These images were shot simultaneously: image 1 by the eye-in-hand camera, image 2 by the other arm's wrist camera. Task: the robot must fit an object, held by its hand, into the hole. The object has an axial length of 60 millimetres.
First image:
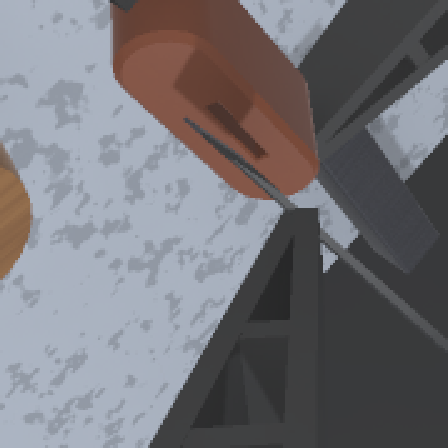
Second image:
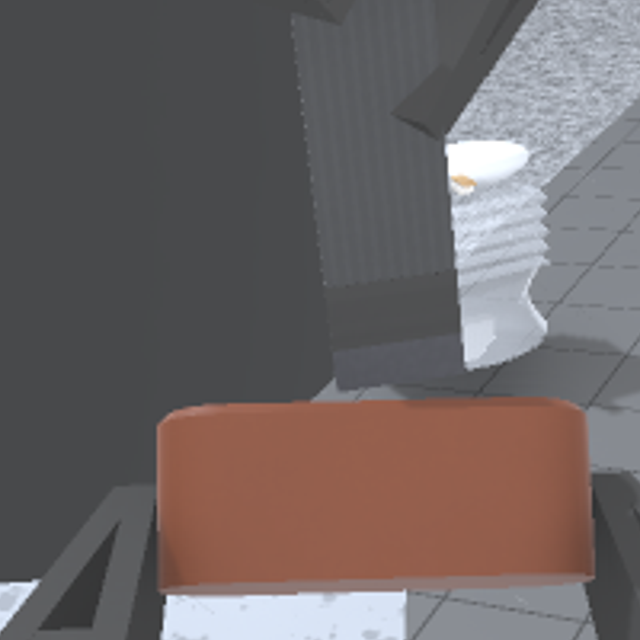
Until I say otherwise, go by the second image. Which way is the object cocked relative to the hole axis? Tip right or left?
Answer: right
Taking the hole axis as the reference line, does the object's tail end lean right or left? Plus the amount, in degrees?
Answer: left, 4 deg
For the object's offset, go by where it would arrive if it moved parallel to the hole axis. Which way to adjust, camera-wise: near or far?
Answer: Near.
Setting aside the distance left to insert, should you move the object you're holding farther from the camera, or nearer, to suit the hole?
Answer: Nearer
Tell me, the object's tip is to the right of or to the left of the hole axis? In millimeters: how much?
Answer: right, 4.6 mm
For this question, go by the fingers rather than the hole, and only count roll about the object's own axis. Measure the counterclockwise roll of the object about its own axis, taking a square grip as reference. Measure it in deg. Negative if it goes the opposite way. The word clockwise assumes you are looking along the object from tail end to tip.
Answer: +33
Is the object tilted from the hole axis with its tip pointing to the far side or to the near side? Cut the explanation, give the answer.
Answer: far side
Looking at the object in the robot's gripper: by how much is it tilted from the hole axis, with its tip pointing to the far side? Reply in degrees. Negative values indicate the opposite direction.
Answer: +33
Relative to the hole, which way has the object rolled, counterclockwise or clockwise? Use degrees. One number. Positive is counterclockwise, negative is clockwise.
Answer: +5
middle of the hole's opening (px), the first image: [237, 132]
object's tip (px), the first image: [211, 136]
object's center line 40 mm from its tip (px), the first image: [408, 312]
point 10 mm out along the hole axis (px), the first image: [243, 191]
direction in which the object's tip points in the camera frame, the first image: [-0.65, -0.54, 0.53]
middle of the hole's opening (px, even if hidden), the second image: [353, 411]
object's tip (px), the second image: [401, 382]
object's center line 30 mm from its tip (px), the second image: [367, 50]
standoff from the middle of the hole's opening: 3.0 mm
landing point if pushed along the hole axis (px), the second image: [402, 414]
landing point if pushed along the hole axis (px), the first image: [209, 118]
